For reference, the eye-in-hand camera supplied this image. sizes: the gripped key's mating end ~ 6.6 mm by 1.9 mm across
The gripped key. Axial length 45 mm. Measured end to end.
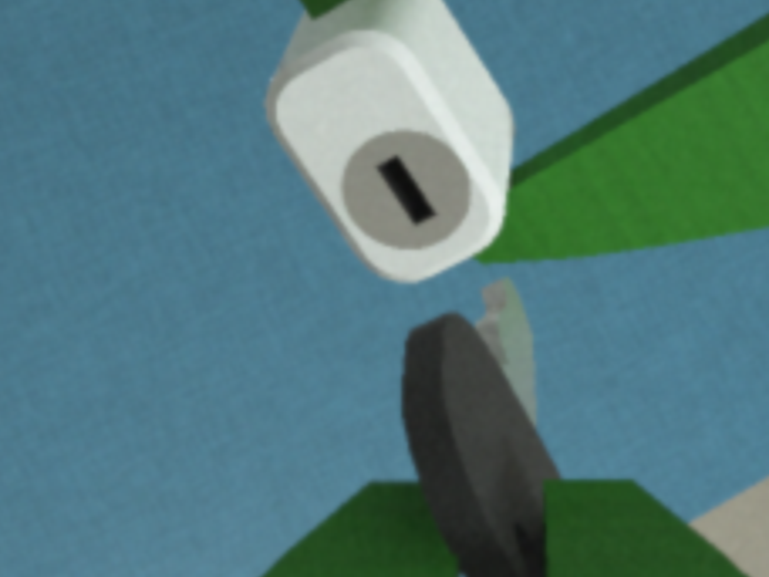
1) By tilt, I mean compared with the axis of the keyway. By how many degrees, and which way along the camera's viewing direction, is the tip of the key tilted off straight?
3° away from the camera

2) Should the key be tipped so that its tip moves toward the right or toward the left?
Its tip should move toward the right.

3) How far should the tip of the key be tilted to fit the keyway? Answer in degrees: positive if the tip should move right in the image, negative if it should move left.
+3°

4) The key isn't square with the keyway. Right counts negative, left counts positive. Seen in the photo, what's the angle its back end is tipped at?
-3°

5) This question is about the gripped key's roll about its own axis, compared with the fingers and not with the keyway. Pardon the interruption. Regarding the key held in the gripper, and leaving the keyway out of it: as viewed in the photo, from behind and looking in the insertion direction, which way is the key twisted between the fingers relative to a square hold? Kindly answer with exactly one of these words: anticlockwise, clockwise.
anticlockwise

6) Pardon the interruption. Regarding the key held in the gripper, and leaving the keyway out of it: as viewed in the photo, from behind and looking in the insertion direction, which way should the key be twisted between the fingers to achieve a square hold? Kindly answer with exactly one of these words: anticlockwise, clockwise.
clockwise

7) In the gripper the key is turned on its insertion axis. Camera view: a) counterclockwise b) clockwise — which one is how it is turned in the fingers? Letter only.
a

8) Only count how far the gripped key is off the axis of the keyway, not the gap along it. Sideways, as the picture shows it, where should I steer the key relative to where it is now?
Further left

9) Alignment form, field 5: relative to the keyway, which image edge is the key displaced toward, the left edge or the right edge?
Right edge

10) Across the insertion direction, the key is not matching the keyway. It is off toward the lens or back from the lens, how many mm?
Toward the lens, 5.0 mm.
